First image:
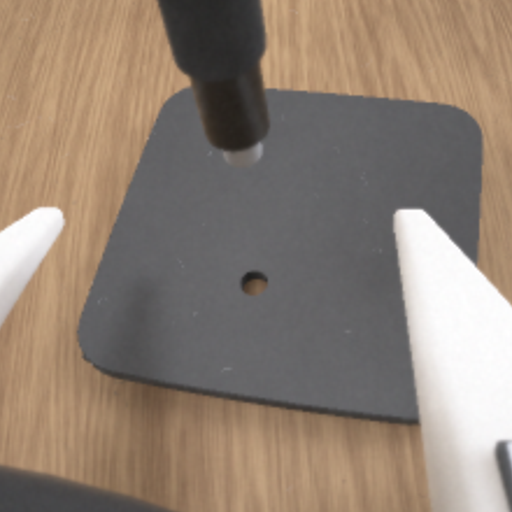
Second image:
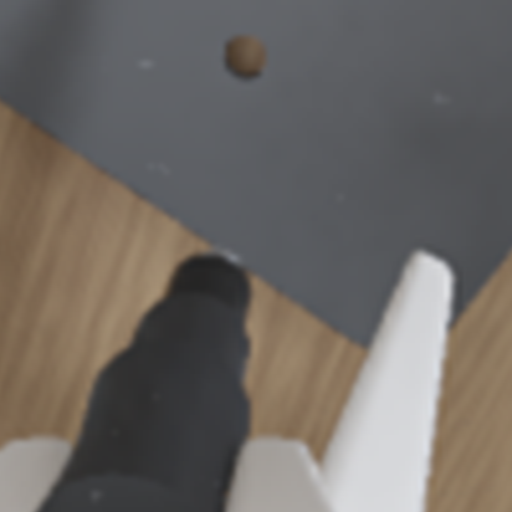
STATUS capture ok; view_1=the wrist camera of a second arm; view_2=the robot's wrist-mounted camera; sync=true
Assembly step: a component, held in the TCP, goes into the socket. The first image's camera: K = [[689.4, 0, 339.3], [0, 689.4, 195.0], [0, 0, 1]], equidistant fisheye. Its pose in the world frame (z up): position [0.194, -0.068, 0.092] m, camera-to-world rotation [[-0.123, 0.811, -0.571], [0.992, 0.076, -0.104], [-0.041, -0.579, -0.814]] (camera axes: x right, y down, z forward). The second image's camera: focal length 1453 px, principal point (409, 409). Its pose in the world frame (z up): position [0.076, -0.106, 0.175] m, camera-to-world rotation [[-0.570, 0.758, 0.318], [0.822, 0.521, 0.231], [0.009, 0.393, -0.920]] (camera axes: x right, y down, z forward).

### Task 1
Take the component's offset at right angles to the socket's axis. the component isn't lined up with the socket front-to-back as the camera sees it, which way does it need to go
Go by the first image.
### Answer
back, away from the camera

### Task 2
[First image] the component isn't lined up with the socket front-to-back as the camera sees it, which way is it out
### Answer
forward, toward the camera

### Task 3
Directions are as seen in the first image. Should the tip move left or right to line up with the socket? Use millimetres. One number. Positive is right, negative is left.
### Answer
-5

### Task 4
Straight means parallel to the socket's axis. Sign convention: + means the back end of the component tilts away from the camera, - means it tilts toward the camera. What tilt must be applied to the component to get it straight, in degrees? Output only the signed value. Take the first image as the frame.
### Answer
+2

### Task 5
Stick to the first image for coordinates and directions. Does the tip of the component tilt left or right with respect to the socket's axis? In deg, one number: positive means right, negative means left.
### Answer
0
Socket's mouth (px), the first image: (253, 283)
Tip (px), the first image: (243, 153)
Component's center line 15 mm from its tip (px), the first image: (228, 86)
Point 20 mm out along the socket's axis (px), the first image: (240, 238)
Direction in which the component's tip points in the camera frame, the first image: [0.02, 0.55, 0.83]
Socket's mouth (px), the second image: (245, 57)
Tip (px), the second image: (216, 272)
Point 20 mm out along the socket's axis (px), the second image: (231, 81)
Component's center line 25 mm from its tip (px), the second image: (189, 356)
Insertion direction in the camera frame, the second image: [-0.01, -0.39, 0.92]
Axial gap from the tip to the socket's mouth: 63 mm
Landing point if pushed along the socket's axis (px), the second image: (262, 149)
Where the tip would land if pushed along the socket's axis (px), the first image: (287, 327)

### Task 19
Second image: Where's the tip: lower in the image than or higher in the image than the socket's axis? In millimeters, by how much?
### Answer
14 mm lower

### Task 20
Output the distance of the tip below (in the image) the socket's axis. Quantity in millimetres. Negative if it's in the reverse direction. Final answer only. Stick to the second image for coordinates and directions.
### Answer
14
